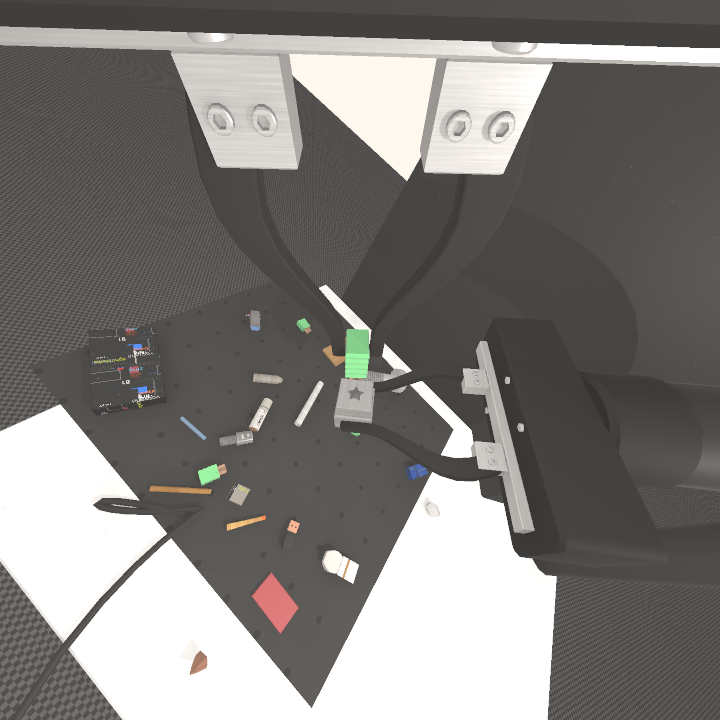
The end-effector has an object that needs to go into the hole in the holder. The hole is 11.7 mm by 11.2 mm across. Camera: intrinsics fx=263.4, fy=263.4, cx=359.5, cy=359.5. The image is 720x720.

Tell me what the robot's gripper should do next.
Tilt the object's back end 3 degrees further from the camera, pivoting on its tip. Twist it 6 degrees clockwise, as seen from its back end. Shift the object 4.6 mm further from the camera. Then push it straight in.
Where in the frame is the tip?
[355, 373]
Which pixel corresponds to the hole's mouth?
[355, 393]
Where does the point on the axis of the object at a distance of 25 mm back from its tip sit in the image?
[357, 346]
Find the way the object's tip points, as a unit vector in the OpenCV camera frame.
[-0.05, 0.59, 0.81]
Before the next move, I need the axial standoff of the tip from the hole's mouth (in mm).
30.0 mm
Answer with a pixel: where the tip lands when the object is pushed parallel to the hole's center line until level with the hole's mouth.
[355, 399]
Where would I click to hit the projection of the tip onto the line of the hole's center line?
[356, 367]
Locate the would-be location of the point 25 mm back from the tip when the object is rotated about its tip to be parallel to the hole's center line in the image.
[356, 344]
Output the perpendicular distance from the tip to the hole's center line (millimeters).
4.6 mm
